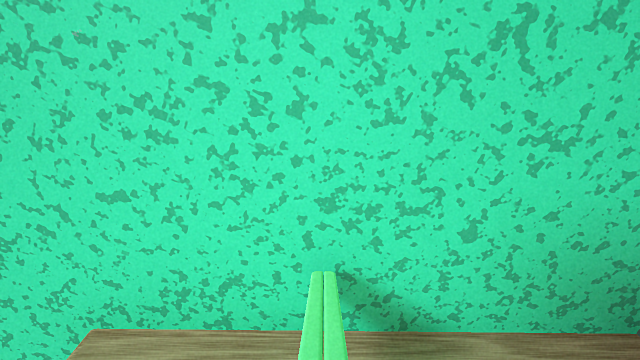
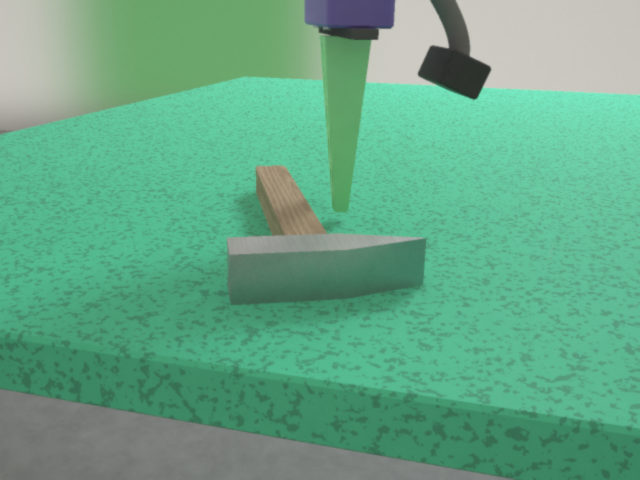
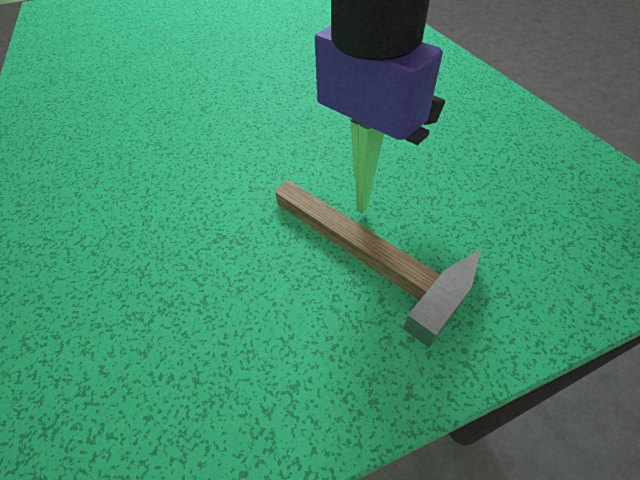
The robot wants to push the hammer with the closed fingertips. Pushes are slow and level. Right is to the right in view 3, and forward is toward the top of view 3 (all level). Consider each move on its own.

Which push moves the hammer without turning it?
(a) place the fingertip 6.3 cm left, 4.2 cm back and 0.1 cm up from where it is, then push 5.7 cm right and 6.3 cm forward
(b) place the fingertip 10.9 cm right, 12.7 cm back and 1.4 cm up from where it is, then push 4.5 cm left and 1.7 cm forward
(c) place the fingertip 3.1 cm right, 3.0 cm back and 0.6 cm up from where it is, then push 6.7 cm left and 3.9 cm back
(b)

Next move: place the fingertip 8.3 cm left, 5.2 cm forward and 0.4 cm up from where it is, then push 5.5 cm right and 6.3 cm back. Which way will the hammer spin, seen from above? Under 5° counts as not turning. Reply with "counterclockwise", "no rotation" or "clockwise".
no rotation

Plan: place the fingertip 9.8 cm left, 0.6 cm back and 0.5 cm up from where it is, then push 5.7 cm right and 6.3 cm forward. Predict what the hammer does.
It slides, and turns clockwise by about 20° (seen from above).

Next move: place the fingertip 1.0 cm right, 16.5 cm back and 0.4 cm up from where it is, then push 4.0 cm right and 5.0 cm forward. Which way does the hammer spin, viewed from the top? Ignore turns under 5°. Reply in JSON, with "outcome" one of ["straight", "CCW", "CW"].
{"outcome": "straight"}

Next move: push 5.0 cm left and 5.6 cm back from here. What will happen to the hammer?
It slides, and turns counterclockwise by about 25° (seen from above).

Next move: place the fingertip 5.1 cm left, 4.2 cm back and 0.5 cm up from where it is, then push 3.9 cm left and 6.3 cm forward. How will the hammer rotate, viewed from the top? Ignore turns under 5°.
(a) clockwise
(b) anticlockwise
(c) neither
c

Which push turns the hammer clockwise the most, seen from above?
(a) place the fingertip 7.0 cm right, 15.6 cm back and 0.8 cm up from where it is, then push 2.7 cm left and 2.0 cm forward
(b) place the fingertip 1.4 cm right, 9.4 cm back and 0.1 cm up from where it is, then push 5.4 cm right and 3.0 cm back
(a)

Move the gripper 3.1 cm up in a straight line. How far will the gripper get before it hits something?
All the way

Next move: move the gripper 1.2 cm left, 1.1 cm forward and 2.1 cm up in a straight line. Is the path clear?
Yes.
